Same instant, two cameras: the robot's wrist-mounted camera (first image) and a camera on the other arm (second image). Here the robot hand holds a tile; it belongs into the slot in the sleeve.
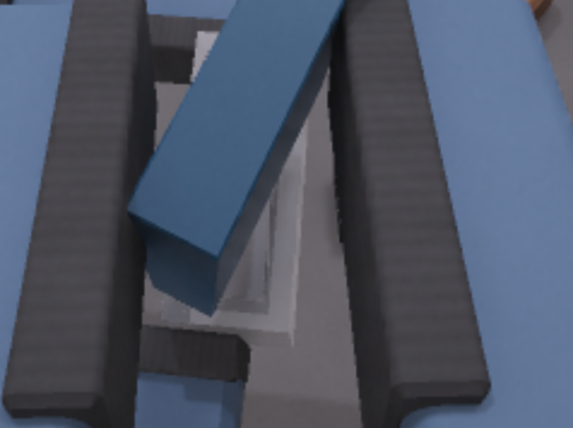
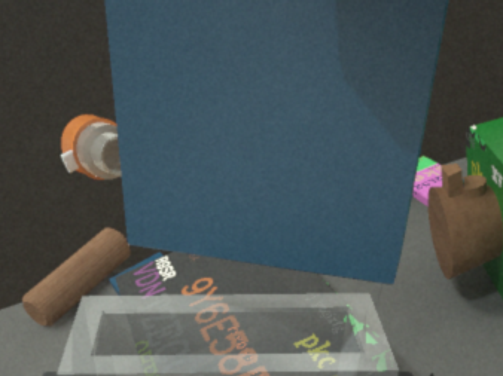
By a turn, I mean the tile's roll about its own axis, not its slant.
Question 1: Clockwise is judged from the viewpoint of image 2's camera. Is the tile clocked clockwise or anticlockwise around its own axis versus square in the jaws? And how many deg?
Clockwise, 27°
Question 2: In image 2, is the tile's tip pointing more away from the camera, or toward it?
Away
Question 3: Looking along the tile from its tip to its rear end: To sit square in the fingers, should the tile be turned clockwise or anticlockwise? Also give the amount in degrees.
Clockwise, 27°
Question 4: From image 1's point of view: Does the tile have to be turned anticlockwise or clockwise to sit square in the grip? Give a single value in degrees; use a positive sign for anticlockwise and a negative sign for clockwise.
+27
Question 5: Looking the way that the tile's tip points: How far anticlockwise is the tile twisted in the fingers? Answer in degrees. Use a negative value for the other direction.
-27
